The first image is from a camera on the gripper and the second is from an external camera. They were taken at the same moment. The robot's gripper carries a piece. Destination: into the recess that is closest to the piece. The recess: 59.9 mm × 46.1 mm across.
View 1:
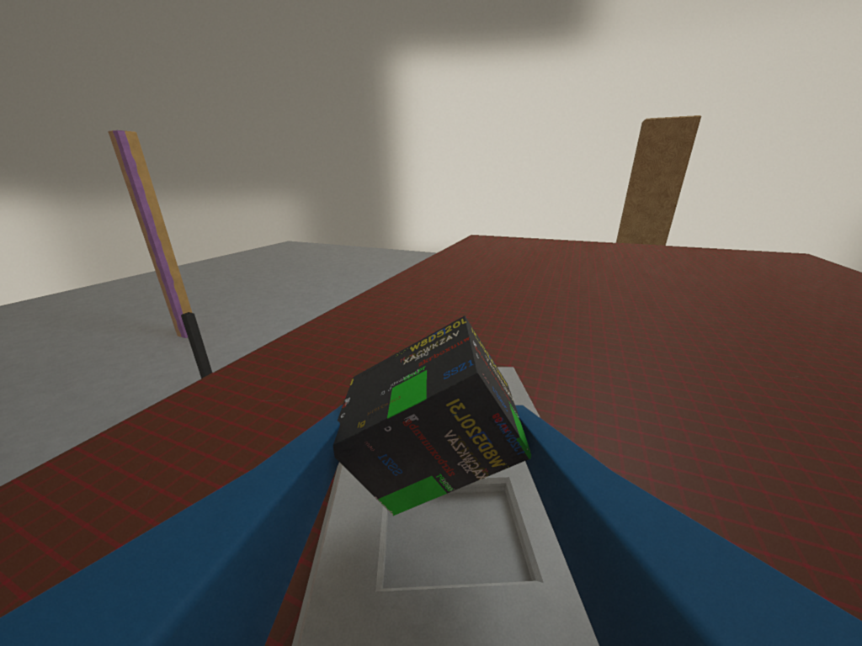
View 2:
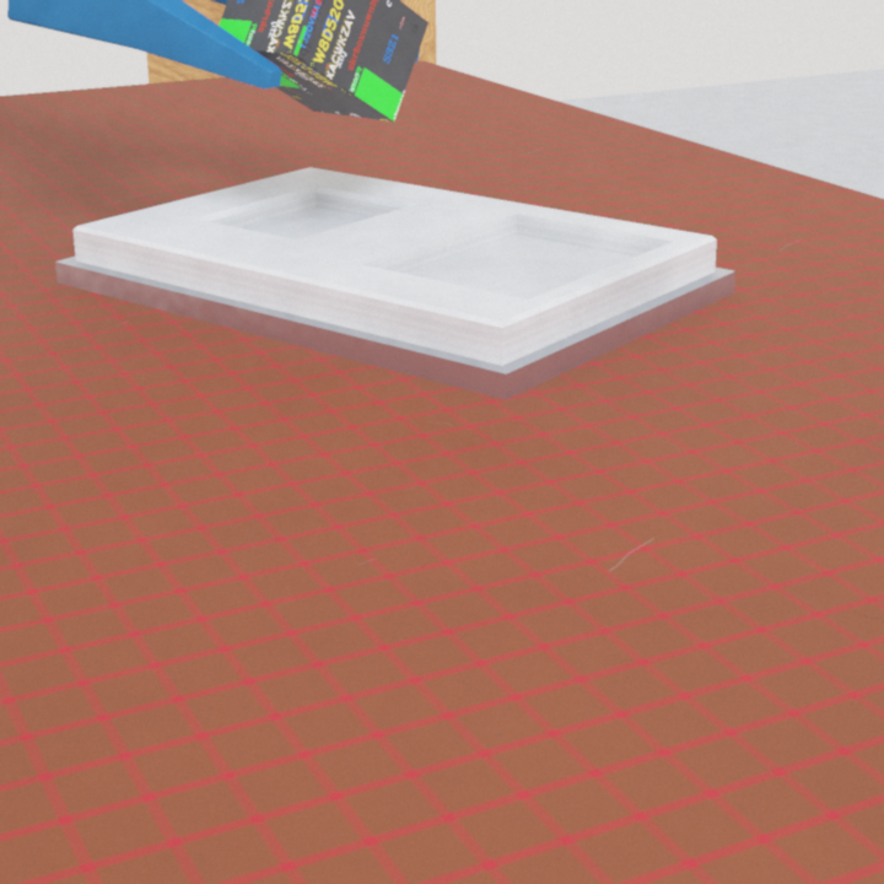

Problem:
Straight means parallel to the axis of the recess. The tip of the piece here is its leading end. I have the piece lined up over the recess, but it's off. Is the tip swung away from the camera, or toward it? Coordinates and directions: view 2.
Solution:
Toward the camera.
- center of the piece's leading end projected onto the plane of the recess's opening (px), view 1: (453, 522)
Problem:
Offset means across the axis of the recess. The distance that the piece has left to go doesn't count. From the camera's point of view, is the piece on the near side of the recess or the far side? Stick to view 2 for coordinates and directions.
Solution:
The near side.
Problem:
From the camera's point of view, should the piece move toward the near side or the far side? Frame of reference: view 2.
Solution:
Toward the far side.
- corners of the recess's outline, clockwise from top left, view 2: (201, 218), (315, 187), (408, 204), (295, 237)
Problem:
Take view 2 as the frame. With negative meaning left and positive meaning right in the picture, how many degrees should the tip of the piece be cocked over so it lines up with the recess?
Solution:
21°
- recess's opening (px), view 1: (453, 525)
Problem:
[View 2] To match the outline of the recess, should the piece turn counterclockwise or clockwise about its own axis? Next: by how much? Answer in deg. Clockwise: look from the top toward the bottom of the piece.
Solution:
3 deg counterclockwise
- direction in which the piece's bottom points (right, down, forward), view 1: [0.53, 0.77, 0.36]
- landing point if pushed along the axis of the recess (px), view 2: (309, 211)
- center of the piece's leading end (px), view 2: (304, 84)
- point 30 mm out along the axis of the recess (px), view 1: (454, 475)
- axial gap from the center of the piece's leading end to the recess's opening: 45.3 mm
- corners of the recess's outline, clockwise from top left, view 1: (388, 485), (506, 480), (536, 577), (381, 585)
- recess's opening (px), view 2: (306, 211)
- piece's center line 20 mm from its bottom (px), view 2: (322, 31)
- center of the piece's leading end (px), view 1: (455, 444)
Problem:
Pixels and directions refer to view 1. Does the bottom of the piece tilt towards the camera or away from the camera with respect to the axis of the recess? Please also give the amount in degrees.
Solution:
5 deg away
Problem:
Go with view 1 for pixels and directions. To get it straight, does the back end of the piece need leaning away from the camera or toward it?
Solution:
Away from the camera
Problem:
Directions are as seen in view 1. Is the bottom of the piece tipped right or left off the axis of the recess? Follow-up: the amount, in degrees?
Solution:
31 deg right
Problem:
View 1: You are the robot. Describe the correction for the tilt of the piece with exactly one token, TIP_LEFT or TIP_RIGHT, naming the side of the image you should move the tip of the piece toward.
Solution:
TIP_LEFT
